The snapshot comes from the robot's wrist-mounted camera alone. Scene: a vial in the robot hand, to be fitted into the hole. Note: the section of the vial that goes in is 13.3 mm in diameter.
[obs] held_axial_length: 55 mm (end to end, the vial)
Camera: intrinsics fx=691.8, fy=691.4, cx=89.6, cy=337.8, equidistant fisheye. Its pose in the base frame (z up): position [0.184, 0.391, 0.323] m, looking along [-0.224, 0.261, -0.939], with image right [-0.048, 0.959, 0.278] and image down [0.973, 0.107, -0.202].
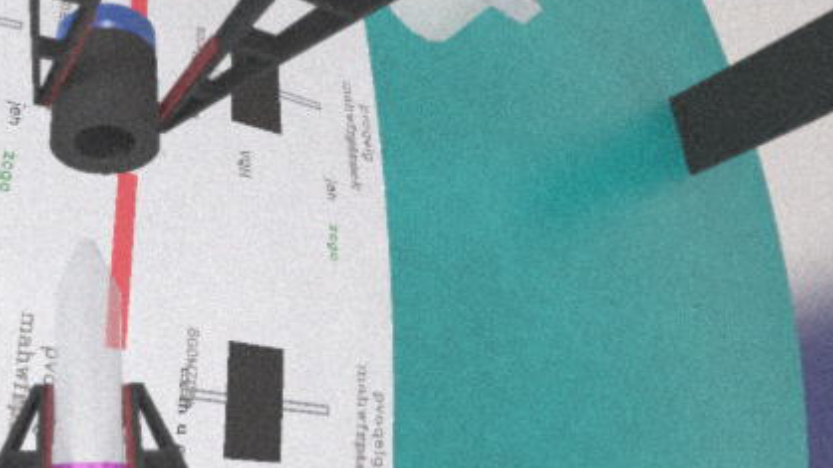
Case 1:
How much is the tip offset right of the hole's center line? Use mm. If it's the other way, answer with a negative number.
-3.6

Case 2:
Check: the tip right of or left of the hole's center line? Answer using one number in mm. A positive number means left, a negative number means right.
3.6

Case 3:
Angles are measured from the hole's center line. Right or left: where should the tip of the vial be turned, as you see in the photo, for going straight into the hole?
right

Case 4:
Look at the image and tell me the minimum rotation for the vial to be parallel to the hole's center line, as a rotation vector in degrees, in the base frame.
[0, -2, -2]

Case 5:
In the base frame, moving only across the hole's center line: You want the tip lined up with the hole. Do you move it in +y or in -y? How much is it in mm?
+y, 3.9 mm

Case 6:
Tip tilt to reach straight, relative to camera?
2° away from the camera.

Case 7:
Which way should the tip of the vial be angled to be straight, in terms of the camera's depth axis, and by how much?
Away from the camera, 2°

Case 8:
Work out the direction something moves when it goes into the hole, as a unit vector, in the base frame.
[-0.99, 0.00, -0.11]

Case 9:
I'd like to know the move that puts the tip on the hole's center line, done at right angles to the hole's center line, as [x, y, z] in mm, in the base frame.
[0.1, 3.9, -0.5]
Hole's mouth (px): [104, 145]
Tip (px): [86, 241]
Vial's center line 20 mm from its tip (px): [87, 333]
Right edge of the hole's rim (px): [135, 146]
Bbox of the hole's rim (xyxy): [74, 127, 135, 162]
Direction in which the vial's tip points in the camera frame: [-0.01, -0.96, 0.28]
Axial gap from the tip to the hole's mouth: 25.2 mm
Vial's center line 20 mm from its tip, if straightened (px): [84, 332]
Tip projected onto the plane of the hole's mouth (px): [89, 141]
